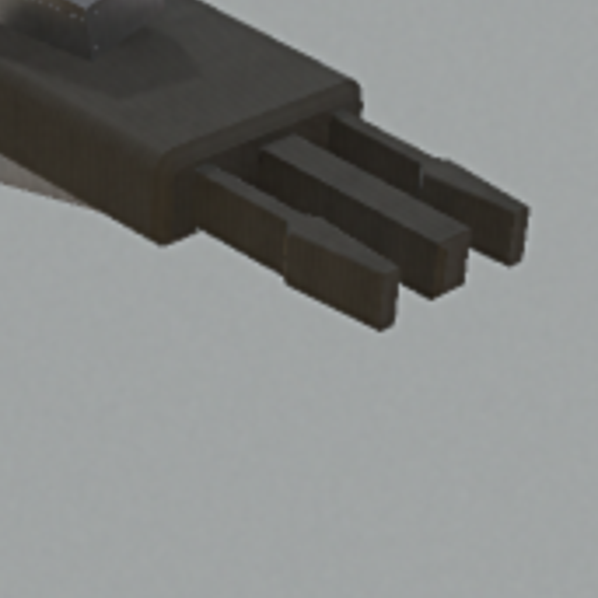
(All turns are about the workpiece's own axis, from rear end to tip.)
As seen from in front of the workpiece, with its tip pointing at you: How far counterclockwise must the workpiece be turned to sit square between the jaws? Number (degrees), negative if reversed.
+10.1
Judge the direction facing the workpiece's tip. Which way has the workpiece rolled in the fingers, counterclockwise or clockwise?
clockwise
